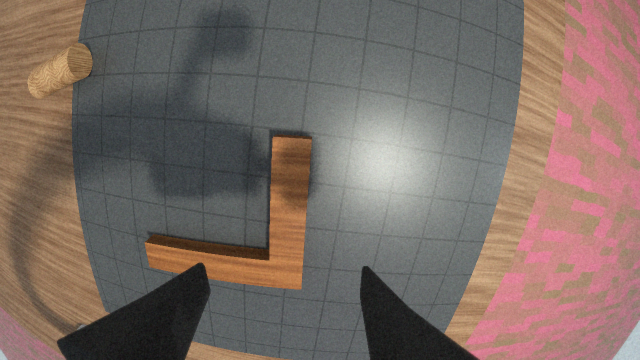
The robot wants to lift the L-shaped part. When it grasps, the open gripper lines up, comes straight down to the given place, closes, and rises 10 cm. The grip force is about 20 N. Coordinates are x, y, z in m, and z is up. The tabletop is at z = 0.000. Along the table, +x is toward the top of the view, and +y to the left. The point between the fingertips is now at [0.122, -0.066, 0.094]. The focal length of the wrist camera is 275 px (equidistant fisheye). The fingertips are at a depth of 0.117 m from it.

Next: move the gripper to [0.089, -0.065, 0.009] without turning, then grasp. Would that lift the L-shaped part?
No

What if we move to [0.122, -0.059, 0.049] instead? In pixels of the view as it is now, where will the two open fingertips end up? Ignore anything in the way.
[222, 235] and [338, 237]

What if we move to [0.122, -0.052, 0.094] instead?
[182, 275] and [330, 282]

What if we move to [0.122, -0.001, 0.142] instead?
[53, 314] and [181, 356]

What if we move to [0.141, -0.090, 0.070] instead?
[262, 222] and [402, 220]
